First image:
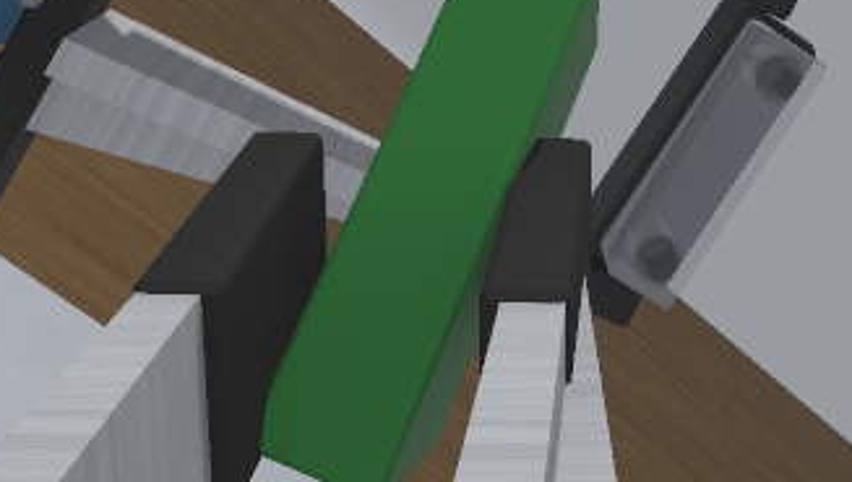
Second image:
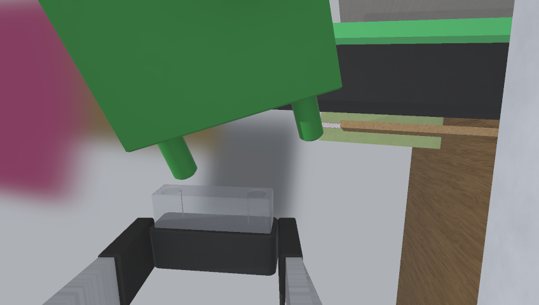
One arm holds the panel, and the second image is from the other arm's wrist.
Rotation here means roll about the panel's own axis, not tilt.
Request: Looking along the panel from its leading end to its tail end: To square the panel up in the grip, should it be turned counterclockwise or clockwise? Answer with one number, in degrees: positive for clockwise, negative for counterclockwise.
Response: 20
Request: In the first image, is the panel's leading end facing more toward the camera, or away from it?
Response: Away
